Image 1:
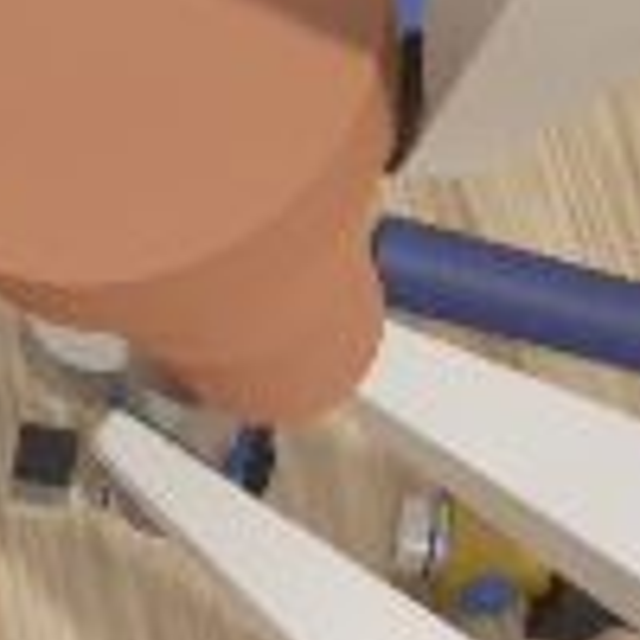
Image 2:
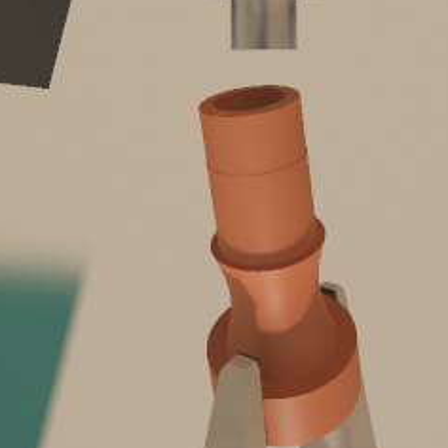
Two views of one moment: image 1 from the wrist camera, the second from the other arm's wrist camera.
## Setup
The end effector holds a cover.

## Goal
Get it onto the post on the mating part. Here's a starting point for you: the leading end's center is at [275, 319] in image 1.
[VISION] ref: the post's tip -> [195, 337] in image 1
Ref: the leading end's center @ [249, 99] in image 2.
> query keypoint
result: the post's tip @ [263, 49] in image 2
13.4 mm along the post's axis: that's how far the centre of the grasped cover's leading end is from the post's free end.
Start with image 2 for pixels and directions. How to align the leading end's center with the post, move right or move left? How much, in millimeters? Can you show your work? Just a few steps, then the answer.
Leading end at [249, 99], post at [263, 49]
Gap along the axis ≈ 13.4 mm
Pushed straight on, it lands at [249, 48]
Its miss has a component of 14.6 px left
Scale that way ≈ 3.64 px/mm
Offset = 14.6 / 3.64 = 4.0 mm
Answer: Right, 4.0 mm

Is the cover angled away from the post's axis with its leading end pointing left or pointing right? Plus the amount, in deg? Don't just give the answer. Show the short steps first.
Leading end at [249, 99]
50 mm back along its center line: [271, 266]
If it were straight, that would be at [249, 287]
The difference has a component of 23.1 px right
At about 3.65 px/mm, that's 23.1 / 3.65 = 6.3 mm
Its tail end leans asin(6.3 / 50) = 7° that way, so its leading end points left
Answer: Left, 7°

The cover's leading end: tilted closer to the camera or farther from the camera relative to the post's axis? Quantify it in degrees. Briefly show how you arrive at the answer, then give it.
If it were straight, the cover would be seen about 94° from end-on
It's seen about 106° from end-on
Its tail end leans 106 - 94 = 12° farther from the camera, so its leading end points closer to the camera
Answer: Closer, 12°

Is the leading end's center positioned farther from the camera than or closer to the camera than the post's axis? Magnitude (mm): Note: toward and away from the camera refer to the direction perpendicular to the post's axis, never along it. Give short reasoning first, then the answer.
Image 2: leading end at [249, 99], post at [263, 49]
Image 1: leading end at [275, 319], post at [195, 337]
Let g be the gap along the axis, d the offset away from image 2's camera, and s the offset to the right in image 2
s ≈ -4.0 mm
In image 2 it looks 13.2 mm out along the axis: 1.0 g + 0.03 d = 13.2
In image 1 it looks 9.5 mm across the axis (right is positive): -0.91 d - 0.4 s = 9.5
Solving: g = 13.5 mm, d = -8.7 mm
Answer: Closer, 8.7 mm
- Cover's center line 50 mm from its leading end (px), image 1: [196, 179]
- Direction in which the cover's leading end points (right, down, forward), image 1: [0.23, 0.24, 0.94]
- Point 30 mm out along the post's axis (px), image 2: [263, 155]
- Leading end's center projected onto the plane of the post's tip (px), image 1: [266, 348]
